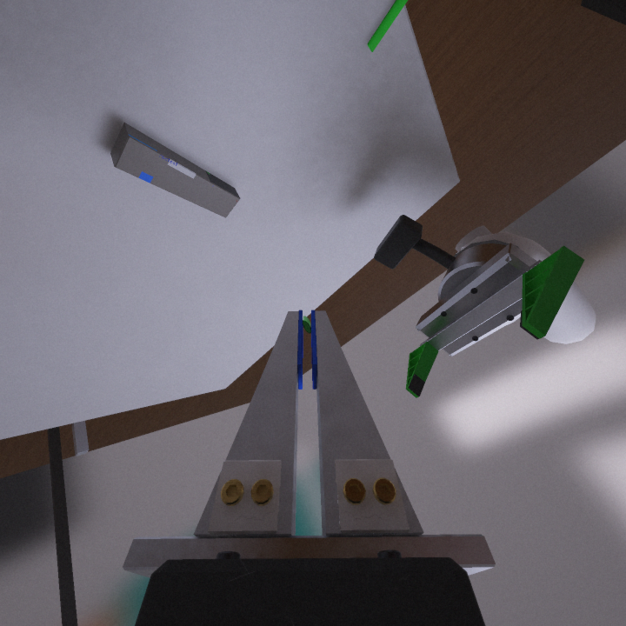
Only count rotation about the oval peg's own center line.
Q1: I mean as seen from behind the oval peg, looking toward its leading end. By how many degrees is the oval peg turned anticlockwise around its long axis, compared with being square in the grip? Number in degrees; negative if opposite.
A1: 29
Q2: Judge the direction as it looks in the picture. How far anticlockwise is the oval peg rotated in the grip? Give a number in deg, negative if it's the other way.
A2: 29
